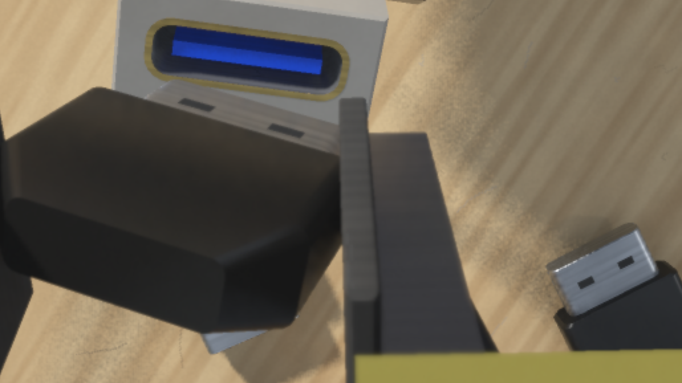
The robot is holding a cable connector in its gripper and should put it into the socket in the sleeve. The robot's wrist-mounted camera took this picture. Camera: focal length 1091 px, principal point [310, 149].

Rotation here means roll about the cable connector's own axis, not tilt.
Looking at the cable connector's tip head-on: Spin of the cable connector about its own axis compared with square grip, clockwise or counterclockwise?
counterclockwise
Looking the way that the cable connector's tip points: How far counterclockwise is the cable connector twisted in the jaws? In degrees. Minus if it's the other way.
-13
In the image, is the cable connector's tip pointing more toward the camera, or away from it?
away
